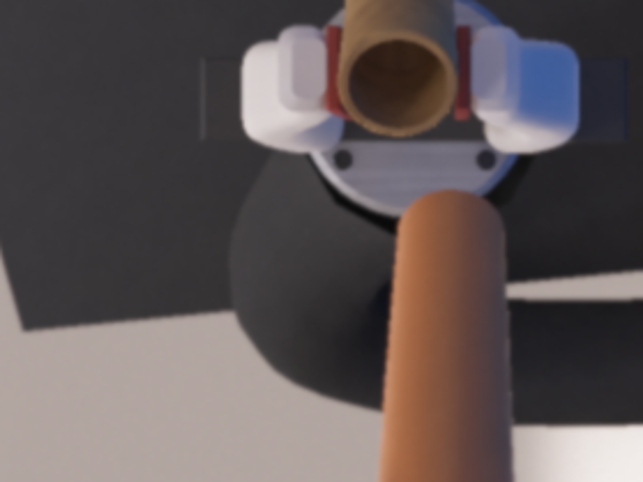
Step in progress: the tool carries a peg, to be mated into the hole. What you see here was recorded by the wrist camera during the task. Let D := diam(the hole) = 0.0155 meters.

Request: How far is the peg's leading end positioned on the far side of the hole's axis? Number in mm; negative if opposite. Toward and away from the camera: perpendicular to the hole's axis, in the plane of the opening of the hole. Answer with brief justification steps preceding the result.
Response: Leading end at (451, 227), hole at (398, 85)
Gap along the axis ≈ 32.7 mm
Pushed straight in, it lands at (446, 106)
Its miss has a component of 21.8 px further from the camera
Scale that way ≈ 5.73 px/mm
Offset = 21.8 / 5.73 = 3.8 mm
=> +3.8
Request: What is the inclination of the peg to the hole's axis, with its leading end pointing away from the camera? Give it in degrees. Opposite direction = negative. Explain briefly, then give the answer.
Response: Leading end at (451, 227)
30 mm back along its center line: (448, 373)
If it were straight, that would be at (458, 378)
The difference has a component of 4.6 px nearer to the camera
At about 6.74 px/mm, that's 4.6 / 6.74 = 0.7 mm
Its rear end leans asin(0.7 / 30) = 1° that way, so its leading end points further from the camera
=> +1
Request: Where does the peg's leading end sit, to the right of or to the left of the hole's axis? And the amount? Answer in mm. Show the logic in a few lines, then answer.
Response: Leading end at (451, 227), hole at (398, 85)
Gap along the axis ≈ 32.7 mm
Pushed straight in, it lands at (446, 106)
Its miss has a component of 47.8 px to the right
Scale that way ≈ 6.52 px/mm
Offset = 47.8 / 6.52 = 7.3 mm
=> 7.3 mm right
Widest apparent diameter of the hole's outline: 101 px
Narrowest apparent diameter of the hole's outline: 89 px
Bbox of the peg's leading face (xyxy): [412, 193, 491, 259]
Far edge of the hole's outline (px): (399, 128)
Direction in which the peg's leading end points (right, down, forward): [0.02, -0.52, 0.85]
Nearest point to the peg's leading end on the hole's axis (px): (395, 203)
